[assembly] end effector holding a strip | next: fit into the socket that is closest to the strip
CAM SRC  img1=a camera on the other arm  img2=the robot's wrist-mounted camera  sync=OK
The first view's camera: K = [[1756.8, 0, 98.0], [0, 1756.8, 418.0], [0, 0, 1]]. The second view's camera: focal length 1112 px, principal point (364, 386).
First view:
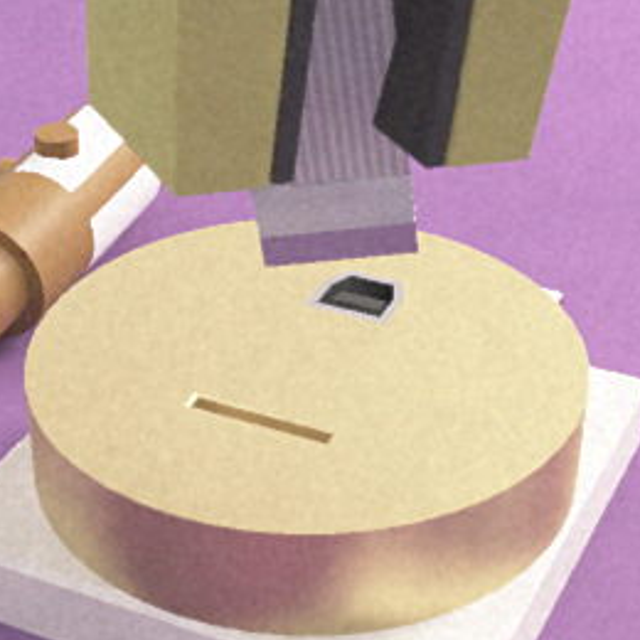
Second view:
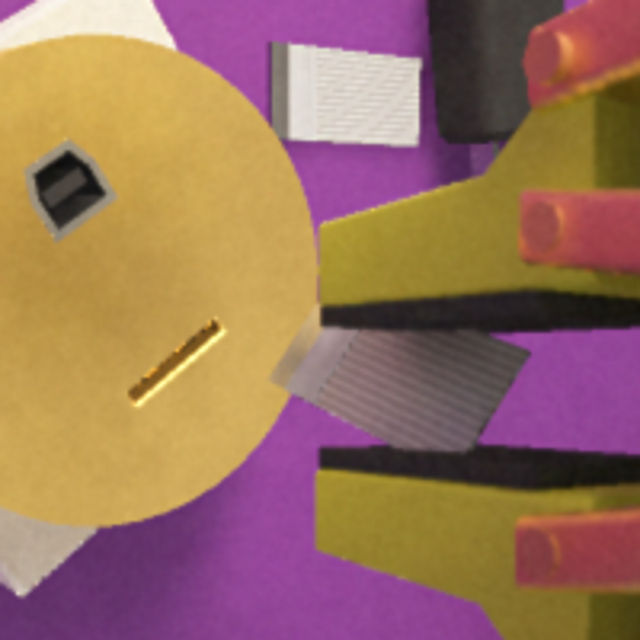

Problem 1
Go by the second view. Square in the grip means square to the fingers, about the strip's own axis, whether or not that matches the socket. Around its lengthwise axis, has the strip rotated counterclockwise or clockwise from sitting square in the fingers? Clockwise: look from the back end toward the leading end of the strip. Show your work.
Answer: Across its leading end, its midline runs from (270, 381) to (336, 278)
Square in the fingers, that would run from (291, 388) to (315, 269)
So it's rolled about 28° clockwise
=> Clockwise
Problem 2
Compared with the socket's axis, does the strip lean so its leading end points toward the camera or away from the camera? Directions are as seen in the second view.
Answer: Toward
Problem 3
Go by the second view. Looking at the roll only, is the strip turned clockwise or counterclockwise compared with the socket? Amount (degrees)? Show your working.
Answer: Across its leading end, its midline runs from (270, 381) to (336, 278)
Matched to the socket, that would run from (257, 366) to (347, 294)
So it's rolled about 23° counterclockwise
=> 23° counterclockwise
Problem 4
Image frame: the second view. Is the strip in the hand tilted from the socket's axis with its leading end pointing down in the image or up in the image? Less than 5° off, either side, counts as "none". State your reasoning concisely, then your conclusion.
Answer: Leading end at (303, 329)
30 mm back along its center line: (458, 399)
If it were straight, that would be at (461, 356)
The difference has a component of 42.0 px down in the image
At about 8.81 px/mm, that's 42.0 / 8.81 = 4.8 mm
Its back end leans asin(4.8 / 30) = 9° that way, so its leading end points up in the image
=> Up
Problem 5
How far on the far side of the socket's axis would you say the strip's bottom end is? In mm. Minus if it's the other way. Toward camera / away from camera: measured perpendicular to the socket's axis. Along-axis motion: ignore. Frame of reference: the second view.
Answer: 4.4
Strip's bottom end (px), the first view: (341, 257)
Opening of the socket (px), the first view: (260, 417)
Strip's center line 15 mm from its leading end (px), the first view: (324, 139)
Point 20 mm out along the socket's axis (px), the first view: (259, 270)
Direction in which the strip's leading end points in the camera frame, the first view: [0.20, 0.74, 0.64]
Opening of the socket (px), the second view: (177, 361)
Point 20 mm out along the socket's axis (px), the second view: (253, 379)
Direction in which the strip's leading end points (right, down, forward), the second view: [-0.63, -0.30, 0.72]
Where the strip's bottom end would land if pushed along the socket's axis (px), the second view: (212, 314)
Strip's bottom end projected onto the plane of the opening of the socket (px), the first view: (336, 427)
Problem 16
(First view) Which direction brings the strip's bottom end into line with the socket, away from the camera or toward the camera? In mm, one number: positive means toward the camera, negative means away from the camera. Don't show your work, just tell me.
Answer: -1.7
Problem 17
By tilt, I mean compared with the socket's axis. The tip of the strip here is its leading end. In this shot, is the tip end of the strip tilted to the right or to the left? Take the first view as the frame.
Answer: It's tilted to the right.
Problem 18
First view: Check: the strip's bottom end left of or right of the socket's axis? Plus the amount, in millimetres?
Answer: 8.9 mm right
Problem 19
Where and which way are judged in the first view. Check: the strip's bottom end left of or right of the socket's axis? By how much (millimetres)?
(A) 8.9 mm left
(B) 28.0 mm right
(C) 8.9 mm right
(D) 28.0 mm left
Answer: C
